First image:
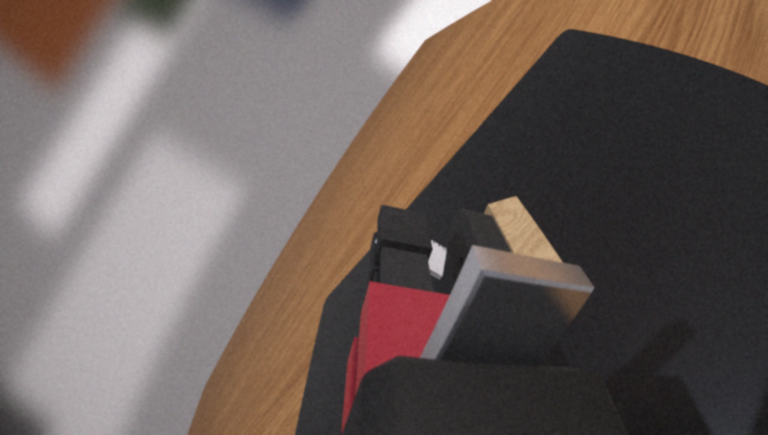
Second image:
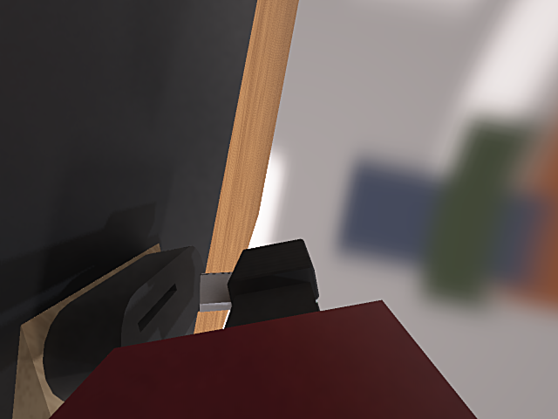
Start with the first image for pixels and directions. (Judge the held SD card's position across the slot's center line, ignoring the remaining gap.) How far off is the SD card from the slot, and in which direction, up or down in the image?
2.8 mm up

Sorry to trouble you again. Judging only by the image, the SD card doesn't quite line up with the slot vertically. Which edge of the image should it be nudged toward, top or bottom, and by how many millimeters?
Bottom, 2.8 mm

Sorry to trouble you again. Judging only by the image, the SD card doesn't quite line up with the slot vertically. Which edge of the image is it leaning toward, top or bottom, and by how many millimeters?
Top, 2.8 mm

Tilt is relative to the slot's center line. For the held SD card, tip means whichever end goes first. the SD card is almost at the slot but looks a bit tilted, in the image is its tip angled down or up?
its tip is angled down.

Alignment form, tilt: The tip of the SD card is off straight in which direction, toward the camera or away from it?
The tip is off straight by 5° toward the camera.

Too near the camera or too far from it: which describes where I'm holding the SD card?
Too far from it.

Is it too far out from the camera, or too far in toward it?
Too far out from the camera, 4.1 mm.
